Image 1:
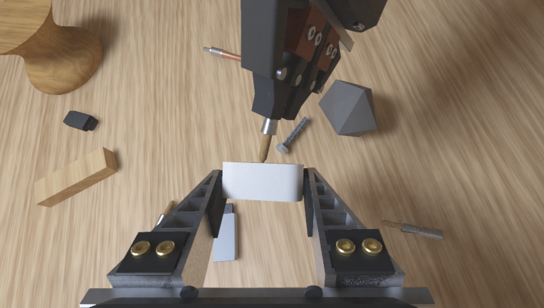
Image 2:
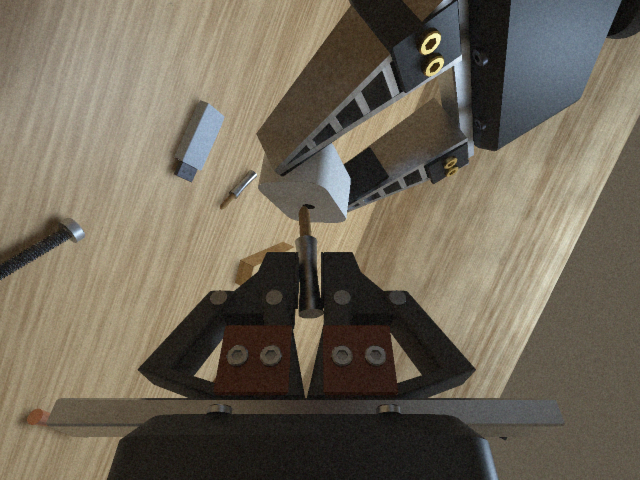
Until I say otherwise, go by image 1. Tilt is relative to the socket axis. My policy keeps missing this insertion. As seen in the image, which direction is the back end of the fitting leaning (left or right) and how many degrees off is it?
Right, 10 degrees
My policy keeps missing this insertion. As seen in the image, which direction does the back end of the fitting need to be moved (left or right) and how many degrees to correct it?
Left, 10 degrees
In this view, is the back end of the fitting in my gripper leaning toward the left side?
No
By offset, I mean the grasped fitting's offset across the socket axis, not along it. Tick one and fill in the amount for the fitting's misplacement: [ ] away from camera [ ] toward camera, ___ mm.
Away from camera, 1.9 mm
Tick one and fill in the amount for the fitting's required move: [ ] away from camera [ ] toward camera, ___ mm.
Toward camera, 1.9 mm
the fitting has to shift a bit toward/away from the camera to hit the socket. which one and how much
toward, 1.9 mm
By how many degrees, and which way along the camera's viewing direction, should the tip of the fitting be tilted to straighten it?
19° toward the camera
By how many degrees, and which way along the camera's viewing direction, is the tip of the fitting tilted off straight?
19° away from the camera
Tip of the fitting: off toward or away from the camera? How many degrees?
Away, 19°
